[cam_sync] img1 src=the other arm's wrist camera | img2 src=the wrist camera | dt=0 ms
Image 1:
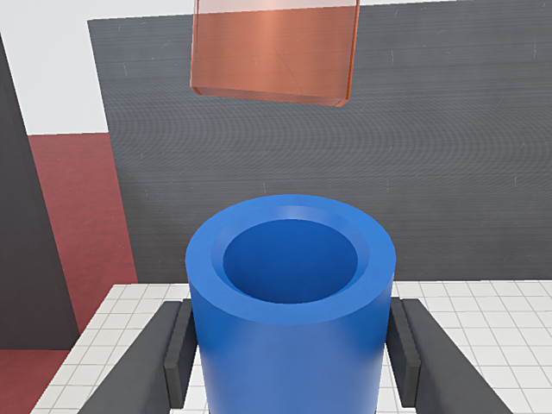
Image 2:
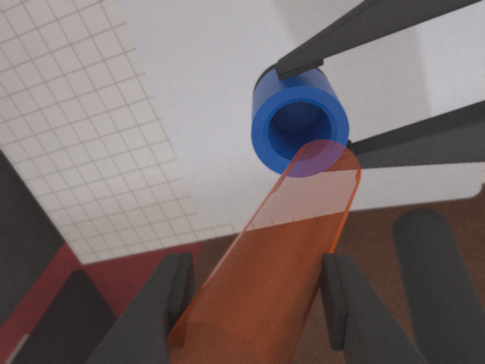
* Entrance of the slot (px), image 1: [289, 248]
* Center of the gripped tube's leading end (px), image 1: [269, 100]
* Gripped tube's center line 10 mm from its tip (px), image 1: [275, 27]
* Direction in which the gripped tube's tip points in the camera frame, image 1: [-0.08, 0.98, 0.19]
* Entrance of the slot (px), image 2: [299, 134]
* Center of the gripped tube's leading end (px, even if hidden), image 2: [326, 169]
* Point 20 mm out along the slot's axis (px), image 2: [304, 155]
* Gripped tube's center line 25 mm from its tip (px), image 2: [305, 210]
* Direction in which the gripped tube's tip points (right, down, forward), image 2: [0.39, -0.46, 0.80]
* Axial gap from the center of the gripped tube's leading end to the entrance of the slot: 30 mm
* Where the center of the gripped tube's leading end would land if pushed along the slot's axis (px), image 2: [315, 134]
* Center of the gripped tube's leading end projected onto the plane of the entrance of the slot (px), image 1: [275, 268]
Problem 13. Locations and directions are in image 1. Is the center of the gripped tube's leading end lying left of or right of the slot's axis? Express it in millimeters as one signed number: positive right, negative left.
-3
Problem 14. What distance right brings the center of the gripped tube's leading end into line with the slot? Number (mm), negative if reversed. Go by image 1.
3
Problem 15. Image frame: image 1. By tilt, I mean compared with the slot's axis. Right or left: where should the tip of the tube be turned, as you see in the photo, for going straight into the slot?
right
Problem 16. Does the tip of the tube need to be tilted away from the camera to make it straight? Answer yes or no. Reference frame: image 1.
yes
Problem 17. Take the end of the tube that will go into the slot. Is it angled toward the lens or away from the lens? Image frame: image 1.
Toward the lens
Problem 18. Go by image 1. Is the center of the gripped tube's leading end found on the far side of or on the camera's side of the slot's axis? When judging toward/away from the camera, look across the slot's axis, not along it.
Camera's side
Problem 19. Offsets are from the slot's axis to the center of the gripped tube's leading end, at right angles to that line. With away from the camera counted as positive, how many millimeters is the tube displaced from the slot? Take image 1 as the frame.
-6 mm
